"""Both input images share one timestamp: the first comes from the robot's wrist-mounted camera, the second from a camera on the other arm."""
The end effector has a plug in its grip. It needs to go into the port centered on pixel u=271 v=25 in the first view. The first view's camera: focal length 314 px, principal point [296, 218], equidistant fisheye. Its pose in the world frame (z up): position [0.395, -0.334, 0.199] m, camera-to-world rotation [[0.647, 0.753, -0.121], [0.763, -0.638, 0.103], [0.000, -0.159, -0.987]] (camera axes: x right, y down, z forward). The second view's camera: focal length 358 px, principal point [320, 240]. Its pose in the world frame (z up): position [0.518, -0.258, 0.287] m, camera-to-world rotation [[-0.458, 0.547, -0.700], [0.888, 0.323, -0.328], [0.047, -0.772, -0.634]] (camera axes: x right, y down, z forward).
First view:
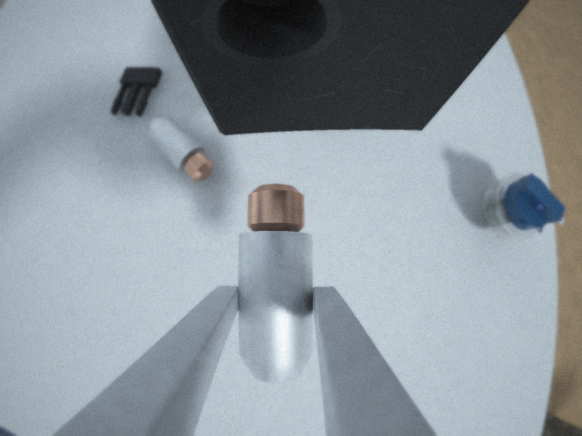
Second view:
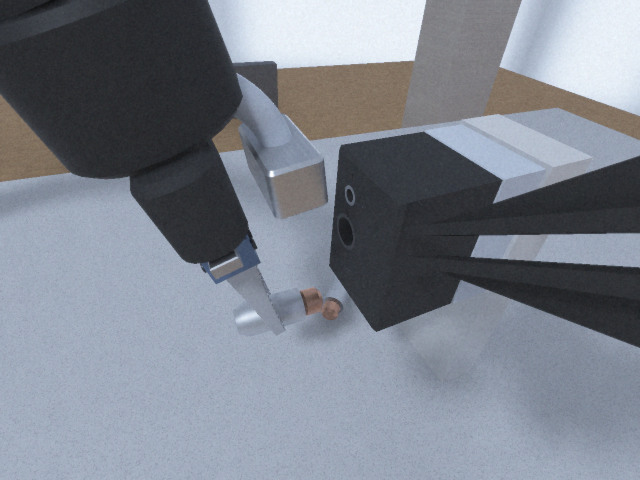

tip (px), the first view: [276, 188]
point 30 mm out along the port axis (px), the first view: [275, 217]
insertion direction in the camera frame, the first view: [-0.05, -0.99, 0.16]
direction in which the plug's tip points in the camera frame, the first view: [0.00, -0.99, 0.16]
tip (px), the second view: [319, 298]
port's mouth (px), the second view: [345, 231]
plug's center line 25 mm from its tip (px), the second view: [283, 308]
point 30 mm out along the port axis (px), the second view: [296, 244]
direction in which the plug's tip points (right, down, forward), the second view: [0.92, -0.21, 0.32]
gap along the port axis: 12 mm
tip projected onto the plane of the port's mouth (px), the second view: [336, 293]
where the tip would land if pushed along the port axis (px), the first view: [275, 151]
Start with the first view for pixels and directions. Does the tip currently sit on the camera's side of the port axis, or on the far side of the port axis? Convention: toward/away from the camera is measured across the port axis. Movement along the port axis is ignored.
far side
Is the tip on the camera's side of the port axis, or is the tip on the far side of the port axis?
far side
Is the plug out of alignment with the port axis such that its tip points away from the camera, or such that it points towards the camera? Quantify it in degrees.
0°
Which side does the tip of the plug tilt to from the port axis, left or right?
right
